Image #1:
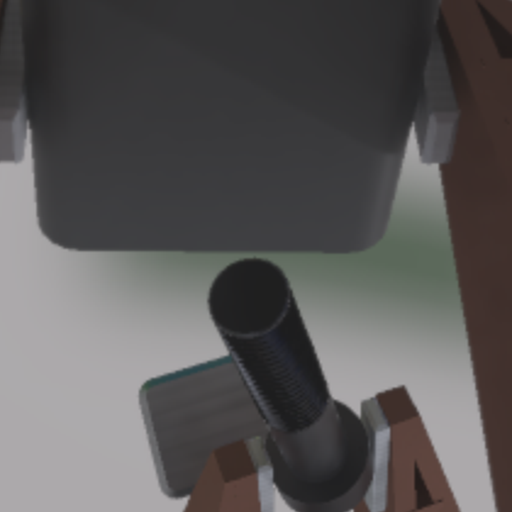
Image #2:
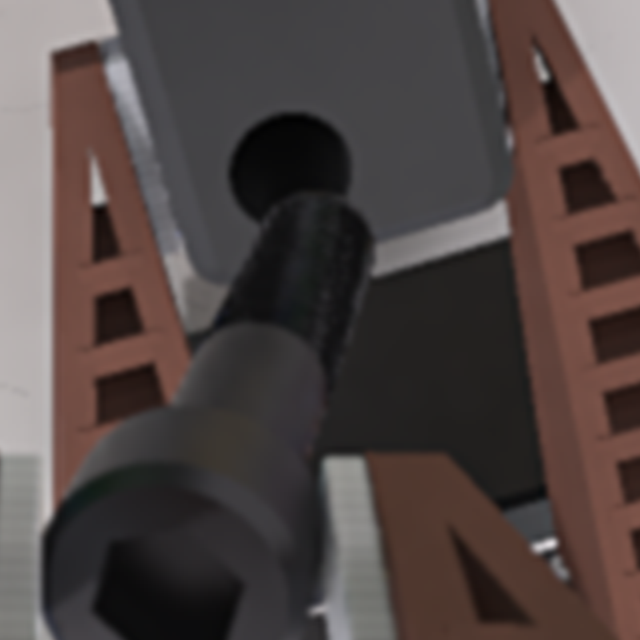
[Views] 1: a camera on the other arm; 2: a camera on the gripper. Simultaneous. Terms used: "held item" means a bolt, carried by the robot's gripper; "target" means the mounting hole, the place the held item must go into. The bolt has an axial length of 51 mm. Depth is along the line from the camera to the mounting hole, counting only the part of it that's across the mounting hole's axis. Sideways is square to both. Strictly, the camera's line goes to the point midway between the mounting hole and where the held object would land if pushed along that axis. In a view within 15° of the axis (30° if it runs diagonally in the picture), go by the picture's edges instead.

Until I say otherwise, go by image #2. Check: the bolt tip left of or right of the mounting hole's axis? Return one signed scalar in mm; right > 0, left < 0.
-0.1
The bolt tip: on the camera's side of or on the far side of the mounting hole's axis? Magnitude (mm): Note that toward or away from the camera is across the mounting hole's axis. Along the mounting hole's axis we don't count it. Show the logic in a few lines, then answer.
Image #2: tip at (318, 246), mounting hole at (290, 172)
Image #1: tip at (248, 295), mounting hole at (261, 176)
Let g be the gap along the axis, d the offset away from image #2's camera, and s the offset to the right in image #2
s ≈ -0.1 mm
In image #2 it looks 5.2 mm out along the axis: 0.35 g + 0.94 d = 5.2
In image #1 it looks 10.9 mm out along the axis: 0.61 g + 0.79 d + 0.01 s = 10.9
Solving: g = 20.7 mm, d = -2.2 mm
Answer: camera's side, 2.2 mm
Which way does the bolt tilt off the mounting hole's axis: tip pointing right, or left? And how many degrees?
right, 14°
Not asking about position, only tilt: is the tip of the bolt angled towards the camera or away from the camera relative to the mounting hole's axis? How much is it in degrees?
away, 9°
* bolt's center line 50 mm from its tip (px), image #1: (324, 466)
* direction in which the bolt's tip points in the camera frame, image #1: [-0.14, -0.61, -0.78]
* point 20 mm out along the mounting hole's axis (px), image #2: (330, 271)
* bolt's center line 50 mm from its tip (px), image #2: (169, 591)
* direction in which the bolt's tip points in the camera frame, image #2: [0.14, -0.39, 0.91]
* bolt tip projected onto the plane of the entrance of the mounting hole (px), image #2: (278, 145)
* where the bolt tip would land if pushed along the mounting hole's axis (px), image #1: (264, 153)
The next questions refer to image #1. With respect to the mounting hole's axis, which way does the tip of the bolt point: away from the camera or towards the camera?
towards
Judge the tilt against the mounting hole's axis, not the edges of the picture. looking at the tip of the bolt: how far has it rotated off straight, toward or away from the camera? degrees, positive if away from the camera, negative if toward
-9°
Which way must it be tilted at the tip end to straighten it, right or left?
right
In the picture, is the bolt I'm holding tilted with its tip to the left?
Yes
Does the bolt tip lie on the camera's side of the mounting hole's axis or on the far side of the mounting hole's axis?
far side
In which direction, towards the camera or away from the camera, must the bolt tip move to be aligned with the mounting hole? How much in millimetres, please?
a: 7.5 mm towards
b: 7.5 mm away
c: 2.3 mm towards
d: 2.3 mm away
c
